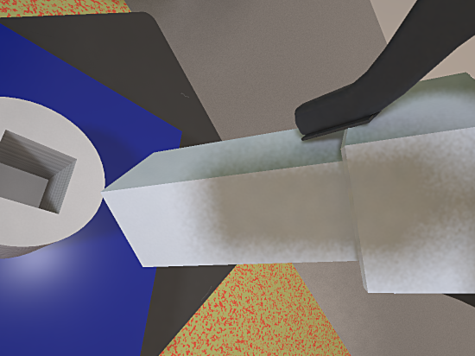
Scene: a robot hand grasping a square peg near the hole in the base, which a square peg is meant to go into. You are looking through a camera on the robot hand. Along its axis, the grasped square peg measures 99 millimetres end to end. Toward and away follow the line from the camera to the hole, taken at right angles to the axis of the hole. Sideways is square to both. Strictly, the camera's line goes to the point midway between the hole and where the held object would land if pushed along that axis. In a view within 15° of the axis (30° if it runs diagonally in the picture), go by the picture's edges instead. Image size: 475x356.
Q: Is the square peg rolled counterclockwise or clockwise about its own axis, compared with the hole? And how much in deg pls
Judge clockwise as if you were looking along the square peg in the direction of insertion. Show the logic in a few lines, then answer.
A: Across its tip, its midline runs from (129, 170) to (165, 240)
Matched to the hole, that would run from (117, 189) to (173, 221)
So it's rolled about 35° clockwise
Answer: Clockwise, 35°
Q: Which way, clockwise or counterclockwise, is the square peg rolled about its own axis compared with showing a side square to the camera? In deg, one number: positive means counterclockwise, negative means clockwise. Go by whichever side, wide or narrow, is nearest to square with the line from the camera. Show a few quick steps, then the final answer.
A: Across its tip, its midline runs from (129, 170) to (165, 240)
Square to the camera, that would run from (143, 165) to (153, 248)
So it's rolled about 28° counterclockwise
Answer: +28
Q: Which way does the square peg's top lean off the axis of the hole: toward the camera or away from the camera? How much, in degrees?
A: Away, 11°
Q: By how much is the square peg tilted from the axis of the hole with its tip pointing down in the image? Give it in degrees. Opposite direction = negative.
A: -16
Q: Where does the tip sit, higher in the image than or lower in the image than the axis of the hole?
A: Lower
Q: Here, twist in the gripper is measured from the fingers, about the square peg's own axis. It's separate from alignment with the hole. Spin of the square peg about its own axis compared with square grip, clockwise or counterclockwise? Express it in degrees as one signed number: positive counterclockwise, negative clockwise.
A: +1
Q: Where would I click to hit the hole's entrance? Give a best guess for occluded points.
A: (32, 173)
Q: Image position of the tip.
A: (148, 207)
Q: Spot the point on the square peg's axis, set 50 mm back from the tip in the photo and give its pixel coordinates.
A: (290, 192)
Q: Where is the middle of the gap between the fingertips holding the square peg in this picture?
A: (343, 201)
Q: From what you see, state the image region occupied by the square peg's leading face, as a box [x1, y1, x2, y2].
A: [100, 152, 183, 267]
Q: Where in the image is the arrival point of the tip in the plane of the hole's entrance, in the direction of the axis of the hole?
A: (67, 240)
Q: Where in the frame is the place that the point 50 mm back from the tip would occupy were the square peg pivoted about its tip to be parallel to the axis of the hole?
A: (260, 162)
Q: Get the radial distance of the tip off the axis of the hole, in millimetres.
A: 32.8 mm
